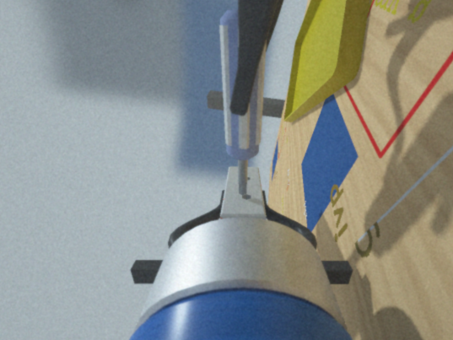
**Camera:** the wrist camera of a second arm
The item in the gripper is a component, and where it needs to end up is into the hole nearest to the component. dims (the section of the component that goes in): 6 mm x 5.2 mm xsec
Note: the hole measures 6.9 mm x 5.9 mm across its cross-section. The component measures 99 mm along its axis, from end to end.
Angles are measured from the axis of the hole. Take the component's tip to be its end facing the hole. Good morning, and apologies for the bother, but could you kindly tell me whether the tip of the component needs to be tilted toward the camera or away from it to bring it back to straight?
Toward
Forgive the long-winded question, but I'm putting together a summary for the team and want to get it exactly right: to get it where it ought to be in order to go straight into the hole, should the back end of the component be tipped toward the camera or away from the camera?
Away
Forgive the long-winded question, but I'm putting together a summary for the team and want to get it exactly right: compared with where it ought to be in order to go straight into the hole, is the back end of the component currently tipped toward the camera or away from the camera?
Toward
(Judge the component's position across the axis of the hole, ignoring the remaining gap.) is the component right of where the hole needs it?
no
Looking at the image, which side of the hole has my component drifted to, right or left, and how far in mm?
Left, 2 mm
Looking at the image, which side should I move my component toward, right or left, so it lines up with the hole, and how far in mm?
Right, 2 mm
